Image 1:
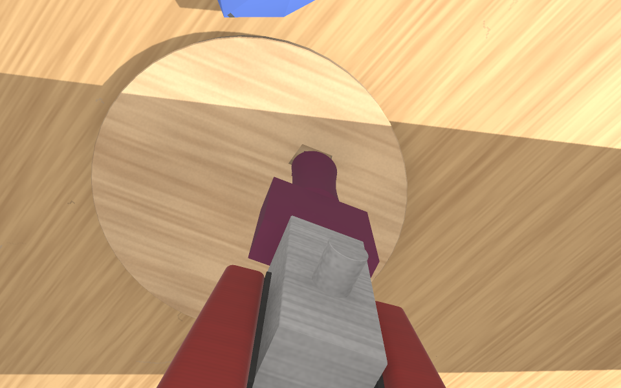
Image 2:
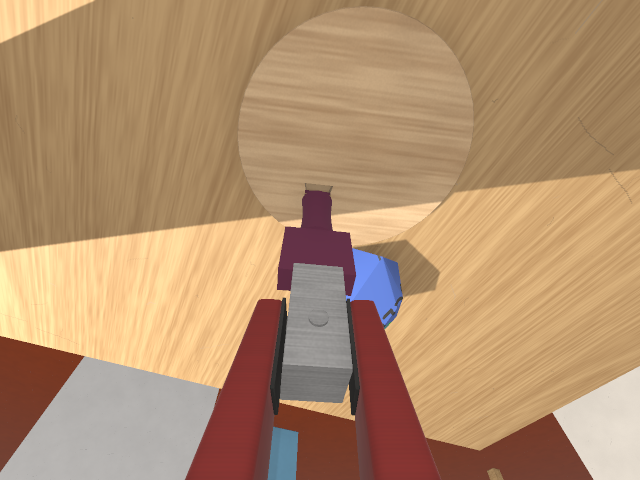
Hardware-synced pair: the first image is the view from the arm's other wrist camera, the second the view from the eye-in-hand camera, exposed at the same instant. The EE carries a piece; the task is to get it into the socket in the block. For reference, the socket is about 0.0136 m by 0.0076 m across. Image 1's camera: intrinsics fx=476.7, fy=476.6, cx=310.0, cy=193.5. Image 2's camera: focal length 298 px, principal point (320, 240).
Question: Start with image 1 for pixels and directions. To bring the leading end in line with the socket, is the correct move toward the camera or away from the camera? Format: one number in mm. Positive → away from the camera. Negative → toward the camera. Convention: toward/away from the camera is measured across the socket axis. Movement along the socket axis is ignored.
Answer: 0.2

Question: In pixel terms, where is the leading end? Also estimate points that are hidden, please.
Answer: (314, 164)

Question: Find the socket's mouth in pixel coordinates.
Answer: (312, 160)

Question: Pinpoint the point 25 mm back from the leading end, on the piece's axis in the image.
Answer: (314, 195)

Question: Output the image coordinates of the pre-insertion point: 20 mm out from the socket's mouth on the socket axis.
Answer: (312, 183)

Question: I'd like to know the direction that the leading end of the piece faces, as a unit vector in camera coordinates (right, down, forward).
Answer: [0.01, -0.37, 0.93]

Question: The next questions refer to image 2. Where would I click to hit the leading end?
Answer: (317, 196)

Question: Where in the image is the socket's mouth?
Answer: (318, 191)

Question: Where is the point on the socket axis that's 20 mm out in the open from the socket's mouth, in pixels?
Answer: (317, 212)

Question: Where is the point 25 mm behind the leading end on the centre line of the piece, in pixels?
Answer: (316, 225)

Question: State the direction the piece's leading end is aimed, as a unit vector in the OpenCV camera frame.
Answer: [0.00, -0.57, 0.82]

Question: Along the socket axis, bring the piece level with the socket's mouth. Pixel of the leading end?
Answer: (317, 192)

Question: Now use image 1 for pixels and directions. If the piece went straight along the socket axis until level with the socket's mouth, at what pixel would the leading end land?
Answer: (314, 160)

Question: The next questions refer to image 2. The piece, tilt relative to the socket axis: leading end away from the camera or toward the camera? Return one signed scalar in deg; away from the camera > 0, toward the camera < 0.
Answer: 0
